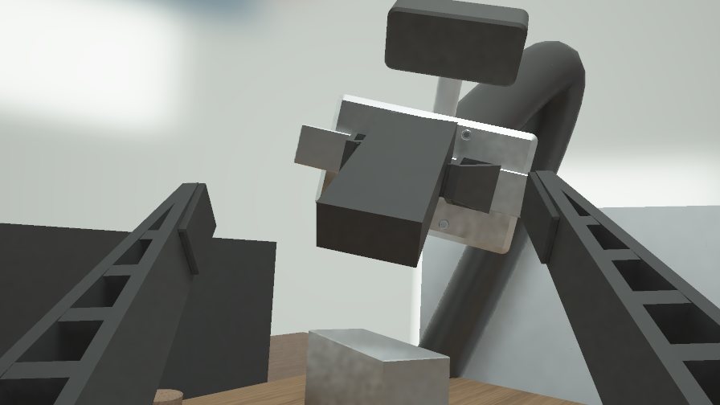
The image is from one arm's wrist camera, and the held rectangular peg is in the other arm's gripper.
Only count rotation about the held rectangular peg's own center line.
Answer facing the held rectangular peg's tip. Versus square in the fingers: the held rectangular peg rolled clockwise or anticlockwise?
anticlockwise

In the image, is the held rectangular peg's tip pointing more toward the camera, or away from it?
toward

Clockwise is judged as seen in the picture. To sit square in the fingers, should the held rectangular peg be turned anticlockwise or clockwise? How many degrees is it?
clockwise, 4°

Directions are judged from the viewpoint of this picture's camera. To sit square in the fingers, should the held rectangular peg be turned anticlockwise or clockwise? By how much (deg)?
clockwise, 4°
